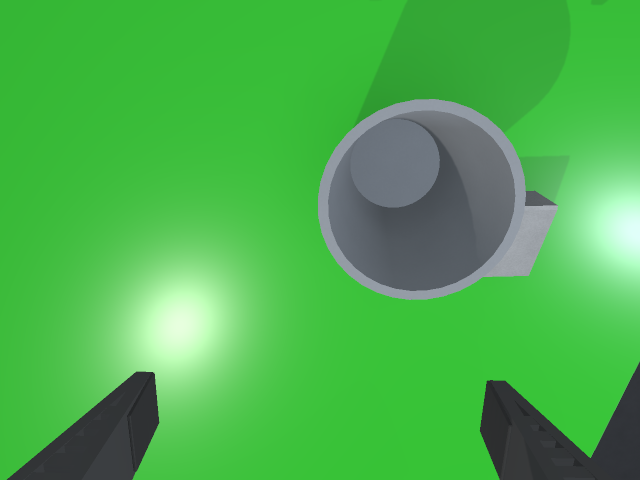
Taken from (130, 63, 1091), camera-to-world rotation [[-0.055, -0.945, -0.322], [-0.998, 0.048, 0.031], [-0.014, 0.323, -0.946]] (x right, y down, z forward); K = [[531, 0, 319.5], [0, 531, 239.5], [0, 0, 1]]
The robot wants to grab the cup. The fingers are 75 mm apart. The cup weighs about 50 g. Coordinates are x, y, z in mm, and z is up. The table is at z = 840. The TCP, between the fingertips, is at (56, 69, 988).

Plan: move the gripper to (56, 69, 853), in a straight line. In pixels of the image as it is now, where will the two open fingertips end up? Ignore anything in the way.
(244, 224) and (403, 228)

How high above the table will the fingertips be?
13 mm

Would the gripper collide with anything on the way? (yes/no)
yes

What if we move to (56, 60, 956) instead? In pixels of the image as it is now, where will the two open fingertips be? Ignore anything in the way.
(221, 330) and (484, 336)

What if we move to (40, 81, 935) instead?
(175, 342) and (399, 348)
